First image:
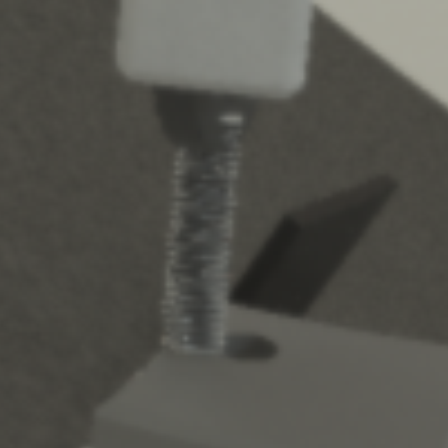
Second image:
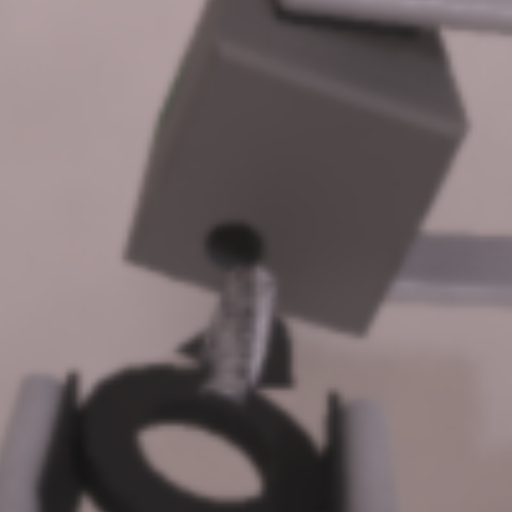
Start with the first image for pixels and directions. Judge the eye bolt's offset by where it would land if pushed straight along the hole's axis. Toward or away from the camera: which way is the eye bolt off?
Toward the camera
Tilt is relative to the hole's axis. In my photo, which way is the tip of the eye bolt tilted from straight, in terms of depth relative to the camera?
Toward the camera
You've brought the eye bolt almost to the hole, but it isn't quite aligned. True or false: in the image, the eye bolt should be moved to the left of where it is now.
False
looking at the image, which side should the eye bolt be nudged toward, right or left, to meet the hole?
right
